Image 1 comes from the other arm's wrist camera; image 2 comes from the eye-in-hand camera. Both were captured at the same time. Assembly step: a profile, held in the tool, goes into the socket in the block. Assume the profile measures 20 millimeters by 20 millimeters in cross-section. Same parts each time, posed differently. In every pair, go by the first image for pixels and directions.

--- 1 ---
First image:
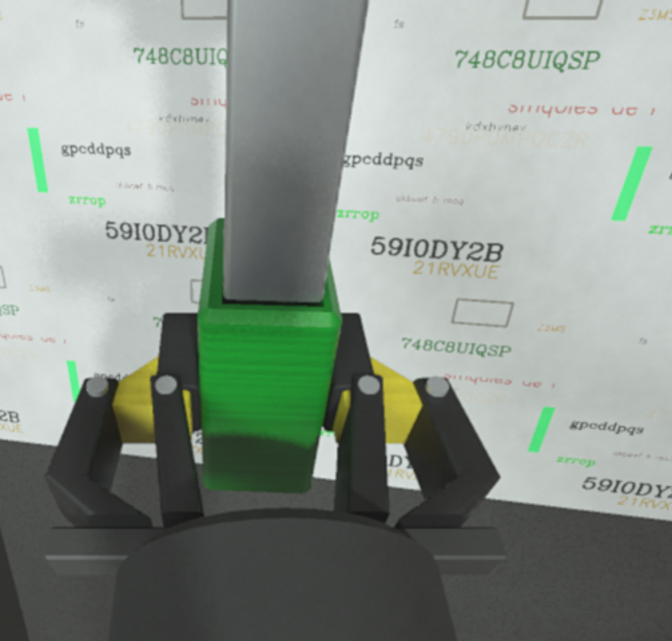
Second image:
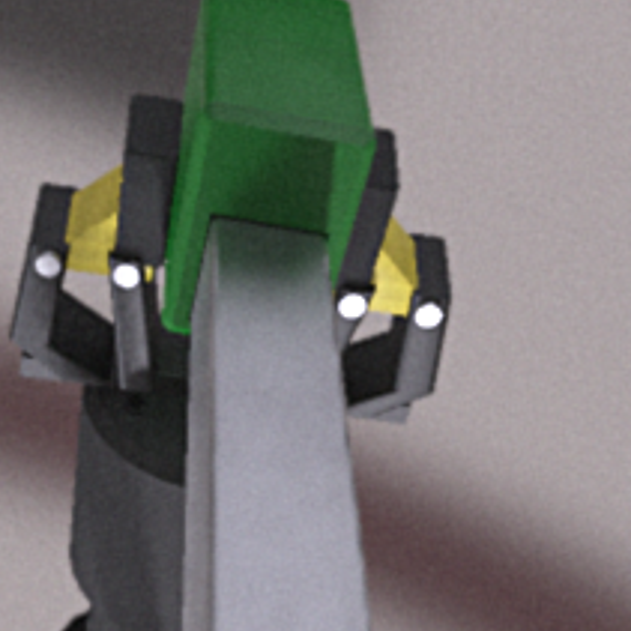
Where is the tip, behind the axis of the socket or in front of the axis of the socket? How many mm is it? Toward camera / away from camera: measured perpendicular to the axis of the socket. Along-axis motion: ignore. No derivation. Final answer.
0.0 mm
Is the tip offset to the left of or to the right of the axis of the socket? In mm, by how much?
0.0 mm
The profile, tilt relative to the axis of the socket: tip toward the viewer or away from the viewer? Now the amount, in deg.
0.1 degrees toward
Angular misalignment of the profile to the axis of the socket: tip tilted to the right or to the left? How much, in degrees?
0.2 degrees left
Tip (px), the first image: (271, 272)
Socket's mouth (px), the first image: (271, 276)
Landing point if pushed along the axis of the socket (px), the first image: (271, 276)

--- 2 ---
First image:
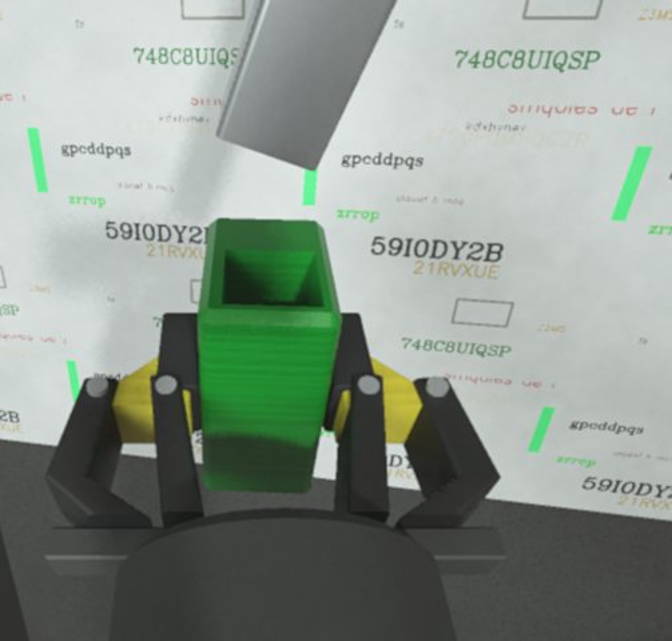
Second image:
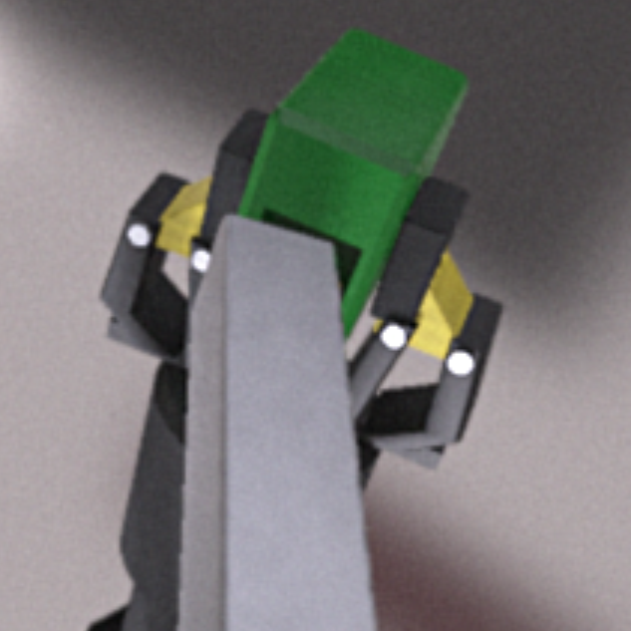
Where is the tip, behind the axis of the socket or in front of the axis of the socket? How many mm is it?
9.7 mm behind
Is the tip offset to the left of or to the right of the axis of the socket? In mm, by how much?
2.9 mm left
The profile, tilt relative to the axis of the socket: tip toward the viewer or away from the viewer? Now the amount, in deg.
0.0 degrees
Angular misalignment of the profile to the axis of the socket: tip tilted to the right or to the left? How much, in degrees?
18.3 degrees left
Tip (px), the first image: (266, 134)
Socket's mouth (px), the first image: (271, 276)
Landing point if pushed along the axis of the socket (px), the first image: (259, 251)

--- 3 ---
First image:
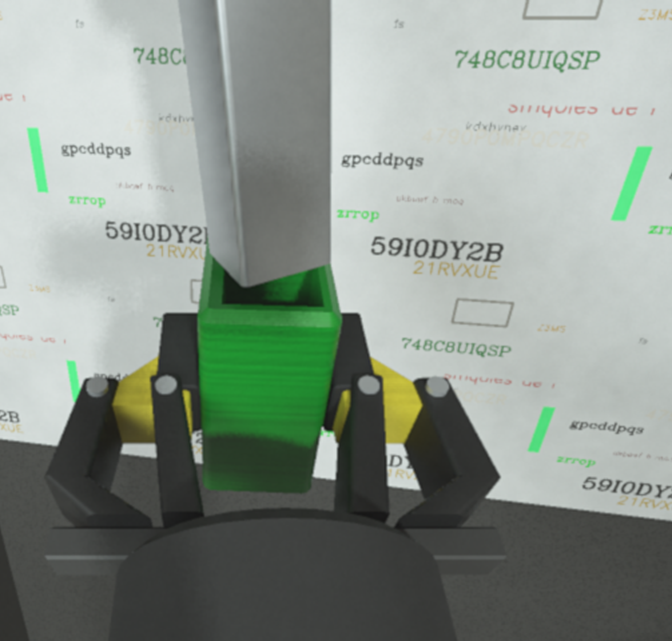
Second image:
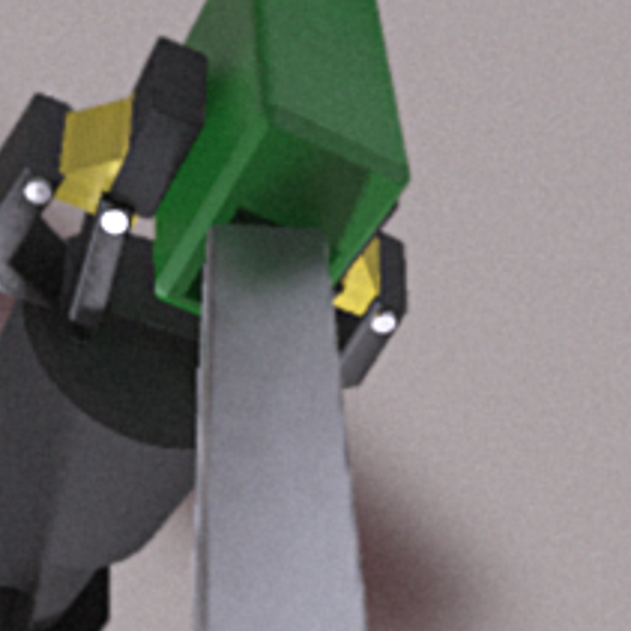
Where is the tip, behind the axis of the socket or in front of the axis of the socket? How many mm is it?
1.4 mm behind
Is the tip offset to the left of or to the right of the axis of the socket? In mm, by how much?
1.0 mm left
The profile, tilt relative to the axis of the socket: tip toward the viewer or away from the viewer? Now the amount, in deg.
6.7 degrees toward
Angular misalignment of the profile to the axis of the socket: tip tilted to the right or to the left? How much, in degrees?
7.0 degrees right
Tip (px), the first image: (268, 256)
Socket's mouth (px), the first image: (271, 276)
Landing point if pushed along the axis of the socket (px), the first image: (267, 272)

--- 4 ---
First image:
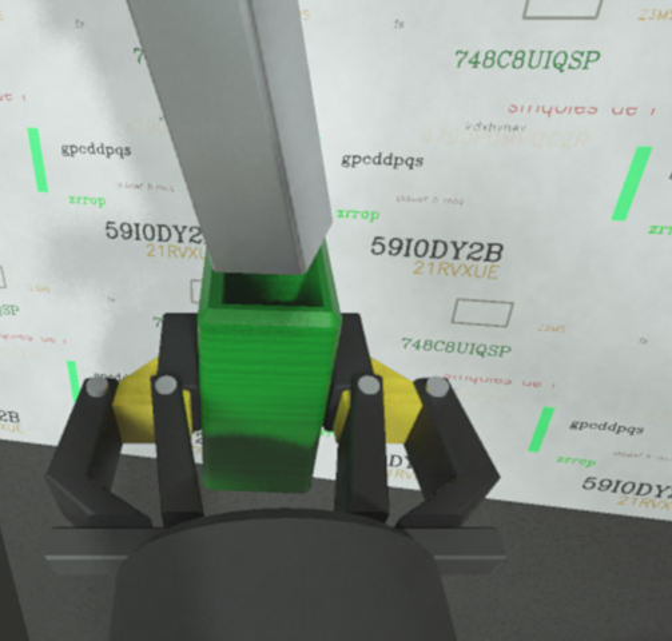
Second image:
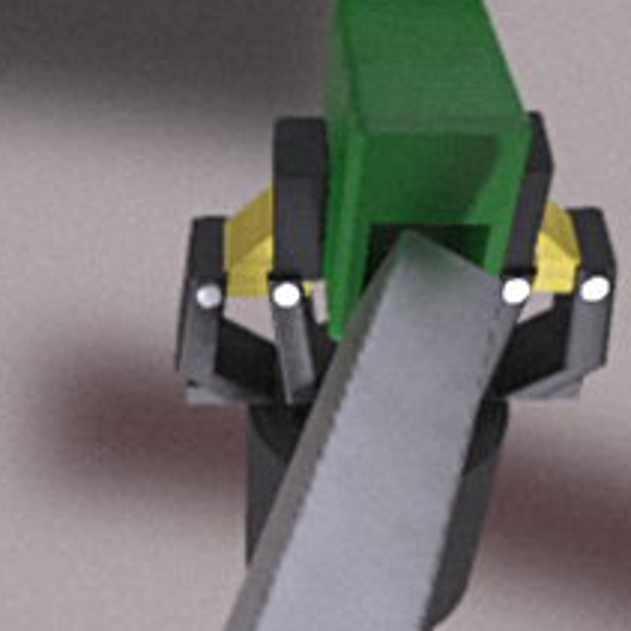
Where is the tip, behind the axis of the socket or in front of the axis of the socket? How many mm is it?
0.1 mm in front
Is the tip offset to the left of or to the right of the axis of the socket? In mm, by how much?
0.0 mm
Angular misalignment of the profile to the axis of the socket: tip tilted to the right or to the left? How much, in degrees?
15.3 degrees right
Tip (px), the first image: (273, 244)
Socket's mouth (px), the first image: (271, 276)
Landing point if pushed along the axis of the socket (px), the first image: (271, 276)

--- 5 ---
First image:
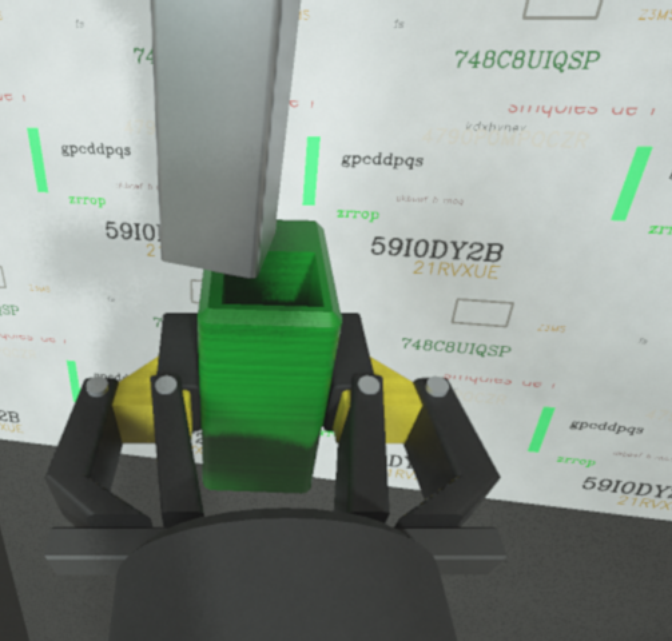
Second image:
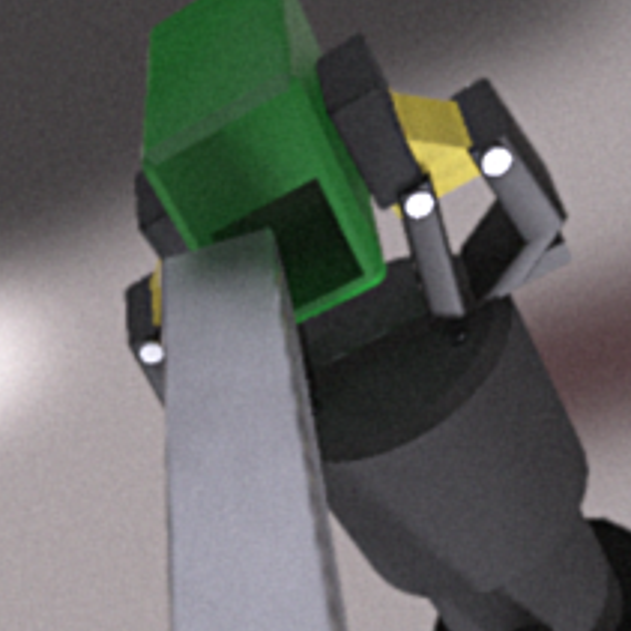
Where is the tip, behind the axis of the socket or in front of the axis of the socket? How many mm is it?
1.4 mm behind
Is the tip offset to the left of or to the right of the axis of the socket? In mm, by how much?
11.0 mm left
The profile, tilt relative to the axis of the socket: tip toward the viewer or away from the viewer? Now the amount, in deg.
0.0 degrees
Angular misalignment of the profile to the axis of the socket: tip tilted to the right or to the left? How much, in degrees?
1.8 degrees left
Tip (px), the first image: (220, 244)
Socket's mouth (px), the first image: (271, 276)
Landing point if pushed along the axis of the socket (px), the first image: (220, 271)
